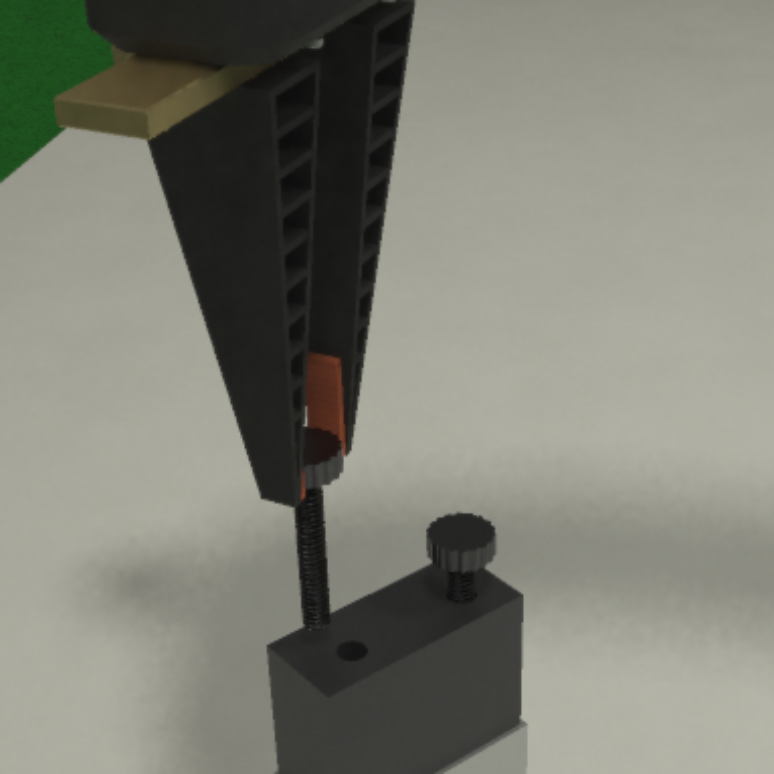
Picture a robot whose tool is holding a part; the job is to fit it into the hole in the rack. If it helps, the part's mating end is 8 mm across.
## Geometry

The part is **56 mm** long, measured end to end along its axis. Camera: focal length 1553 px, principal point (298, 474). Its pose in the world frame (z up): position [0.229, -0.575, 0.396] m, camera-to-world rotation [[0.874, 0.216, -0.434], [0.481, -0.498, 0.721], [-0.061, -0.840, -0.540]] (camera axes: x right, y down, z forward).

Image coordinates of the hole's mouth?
(351, 651)
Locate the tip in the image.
(316, 621)
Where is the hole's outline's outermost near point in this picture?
(352, 661)
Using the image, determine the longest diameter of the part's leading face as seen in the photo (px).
28 px
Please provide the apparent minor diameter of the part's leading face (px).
17 px
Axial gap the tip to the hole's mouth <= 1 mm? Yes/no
No
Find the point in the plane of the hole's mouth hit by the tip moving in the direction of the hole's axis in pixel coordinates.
(318, 641)
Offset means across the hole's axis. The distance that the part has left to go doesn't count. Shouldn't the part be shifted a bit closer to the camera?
Yes
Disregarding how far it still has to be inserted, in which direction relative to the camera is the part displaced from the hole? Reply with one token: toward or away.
away
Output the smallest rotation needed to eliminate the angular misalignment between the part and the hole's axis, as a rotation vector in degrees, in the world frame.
[0, 0, 0]
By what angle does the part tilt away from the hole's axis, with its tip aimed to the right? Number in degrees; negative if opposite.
0.0
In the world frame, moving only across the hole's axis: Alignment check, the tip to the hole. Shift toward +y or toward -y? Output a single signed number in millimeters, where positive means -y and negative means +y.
-0.2
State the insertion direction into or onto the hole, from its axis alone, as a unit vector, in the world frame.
[0.00, 0.00, -1.00]
